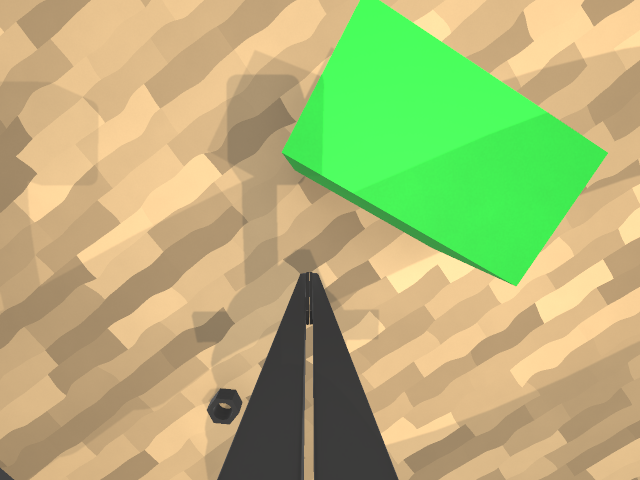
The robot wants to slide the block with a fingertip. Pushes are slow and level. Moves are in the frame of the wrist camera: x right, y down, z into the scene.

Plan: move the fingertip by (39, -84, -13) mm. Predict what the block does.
It slides, and turns clockwise by about 40° (seen from above).
